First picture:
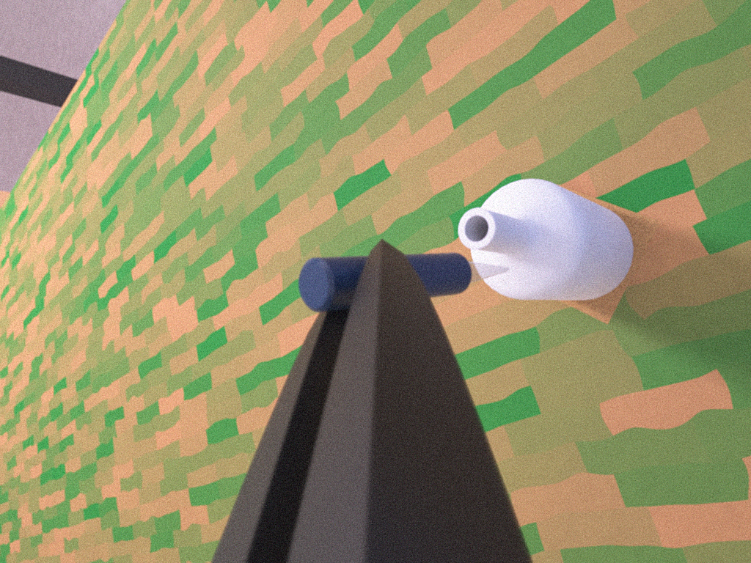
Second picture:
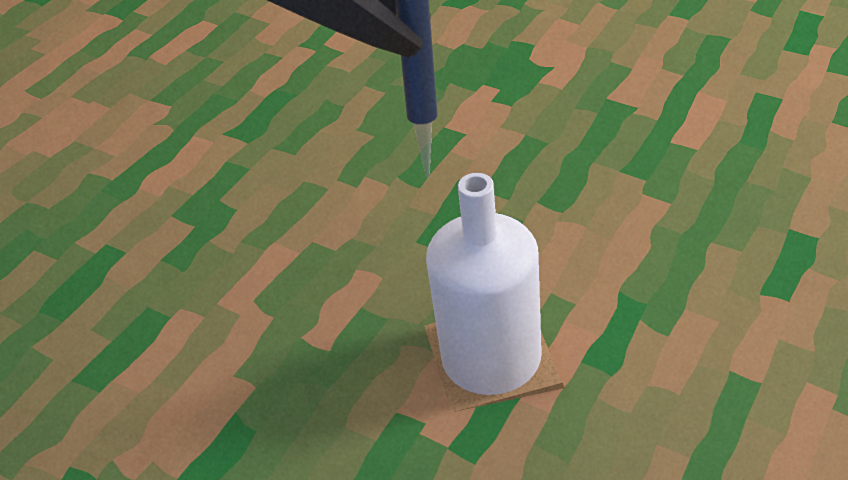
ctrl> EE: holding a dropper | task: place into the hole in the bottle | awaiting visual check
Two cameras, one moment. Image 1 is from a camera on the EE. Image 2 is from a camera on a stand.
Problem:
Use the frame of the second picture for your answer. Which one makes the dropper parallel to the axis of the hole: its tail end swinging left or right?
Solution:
left
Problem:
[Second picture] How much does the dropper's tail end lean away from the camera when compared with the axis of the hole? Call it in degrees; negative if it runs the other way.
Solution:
7.7
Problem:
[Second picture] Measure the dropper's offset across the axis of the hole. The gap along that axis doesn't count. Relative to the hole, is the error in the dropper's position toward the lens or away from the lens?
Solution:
Away from the lens
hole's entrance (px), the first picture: (476, 228)
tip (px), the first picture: (507, 269)
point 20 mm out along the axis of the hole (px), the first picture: (449, 222)
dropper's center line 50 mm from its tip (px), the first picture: (416, 276)
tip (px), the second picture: (427, 176)
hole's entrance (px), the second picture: (475, 184)
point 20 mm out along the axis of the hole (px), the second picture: (472, 150)
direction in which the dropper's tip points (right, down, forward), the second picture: [0.07, 0.78, 0.62]
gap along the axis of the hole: 3.8 mm
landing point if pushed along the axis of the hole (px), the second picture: (428, 182)
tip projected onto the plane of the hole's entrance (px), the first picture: (511, 269)
